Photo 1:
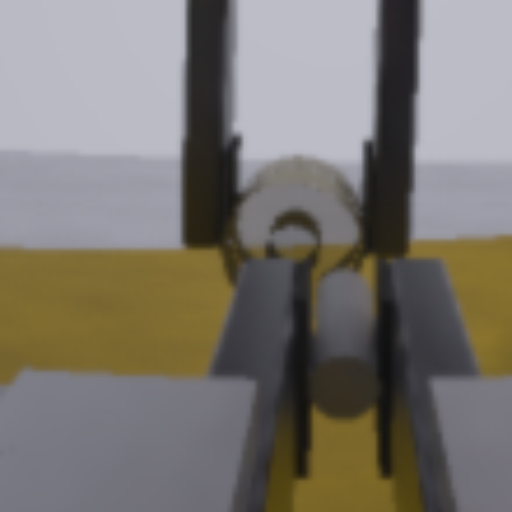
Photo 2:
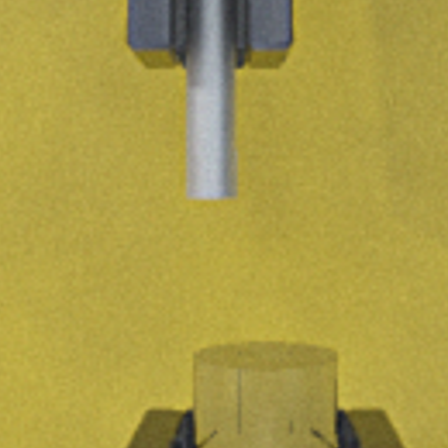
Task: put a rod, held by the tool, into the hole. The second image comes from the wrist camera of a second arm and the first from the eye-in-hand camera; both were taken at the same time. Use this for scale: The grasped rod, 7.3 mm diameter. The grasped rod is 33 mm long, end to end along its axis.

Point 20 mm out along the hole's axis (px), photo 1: x=285, y=290
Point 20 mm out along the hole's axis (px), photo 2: x=265, y=217
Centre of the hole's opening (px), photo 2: x=265, y=354
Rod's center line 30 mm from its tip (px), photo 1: x=343, y=377
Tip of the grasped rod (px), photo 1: x=343, y=296
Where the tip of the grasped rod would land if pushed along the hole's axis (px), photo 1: x=343, y=252
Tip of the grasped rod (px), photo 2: x=211, y=198
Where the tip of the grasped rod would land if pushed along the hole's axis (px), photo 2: x=212, y=355
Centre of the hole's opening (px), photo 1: x=292, y=252
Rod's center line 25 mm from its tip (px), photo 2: x=211, y=26
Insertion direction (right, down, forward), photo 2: [0.00, 1.00, 0.00]
